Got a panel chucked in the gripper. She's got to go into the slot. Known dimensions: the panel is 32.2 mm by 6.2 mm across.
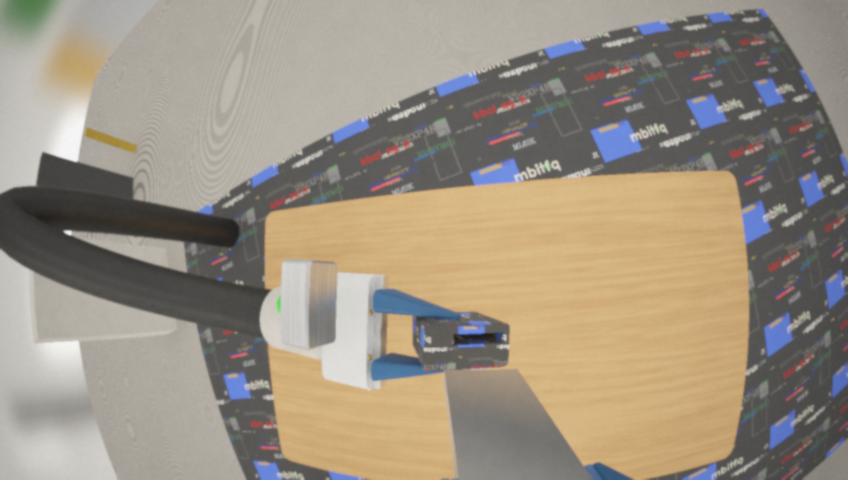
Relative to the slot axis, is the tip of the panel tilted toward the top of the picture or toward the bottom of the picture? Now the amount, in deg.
6 degrees up
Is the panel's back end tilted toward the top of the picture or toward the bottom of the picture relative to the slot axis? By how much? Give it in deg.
6 degrees down
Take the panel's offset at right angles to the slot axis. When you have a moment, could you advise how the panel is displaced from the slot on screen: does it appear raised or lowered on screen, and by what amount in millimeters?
Lowered, 2 mm
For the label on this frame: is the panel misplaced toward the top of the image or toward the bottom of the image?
Bottom
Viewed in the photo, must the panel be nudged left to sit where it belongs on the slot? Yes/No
No
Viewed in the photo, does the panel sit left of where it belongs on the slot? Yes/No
Yes
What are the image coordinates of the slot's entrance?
x=478, y=338
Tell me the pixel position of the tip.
x=480, y=376
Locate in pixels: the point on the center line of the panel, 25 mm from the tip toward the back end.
x=491, y=402
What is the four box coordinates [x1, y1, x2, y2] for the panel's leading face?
[443, 368, 517, 382]
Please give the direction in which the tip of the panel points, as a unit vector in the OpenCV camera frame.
[0.01, -0.01, 1.00]
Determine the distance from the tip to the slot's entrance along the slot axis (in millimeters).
71
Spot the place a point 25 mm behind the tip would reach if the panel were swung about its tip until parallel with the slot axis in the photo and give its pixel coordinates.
x=500, y=394
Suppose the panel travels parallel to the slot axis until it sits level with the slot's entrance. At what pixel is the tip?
x=448, y=344
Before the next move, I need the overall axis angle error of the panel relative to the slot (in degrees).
10
